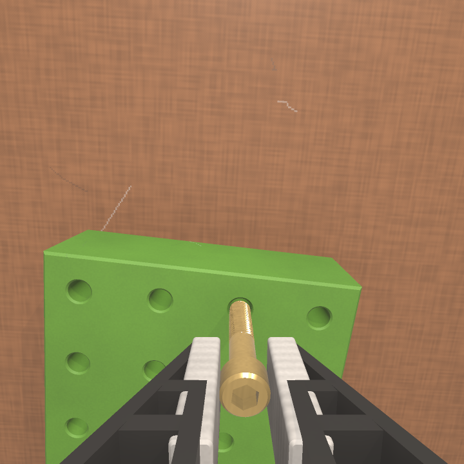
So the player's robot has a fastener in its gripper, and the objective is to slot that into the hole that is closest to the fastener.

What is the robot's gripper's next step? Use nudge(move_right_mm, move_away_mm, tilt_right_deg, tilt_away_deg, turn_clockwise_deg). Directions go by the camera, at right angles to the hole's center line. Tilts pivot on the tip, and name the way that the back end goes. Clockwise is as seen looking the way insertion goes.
nudge(0.2, 0.0, 0, 0, 0)
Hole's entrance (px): [240, 309]
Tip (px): [239, 309]
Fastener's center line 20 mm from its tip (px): [241, 338]
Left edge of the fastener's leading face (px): [229, 310]
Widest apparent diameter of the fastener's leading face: 20 px
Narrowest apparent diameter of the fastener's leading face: 19 px
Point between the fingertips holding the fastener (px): [243, 370]
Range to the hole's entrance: 12.4 cm
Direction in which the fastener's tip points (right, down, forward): [0.00, -0.22, 0.98]
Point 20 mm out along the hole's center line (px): [241, 338]
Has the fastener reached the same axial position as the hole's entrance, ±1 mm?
Yes
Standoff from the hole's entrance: 0.2 mm
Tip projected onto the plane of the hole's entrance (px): [239, 309]
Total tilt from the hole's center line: 0 degrees
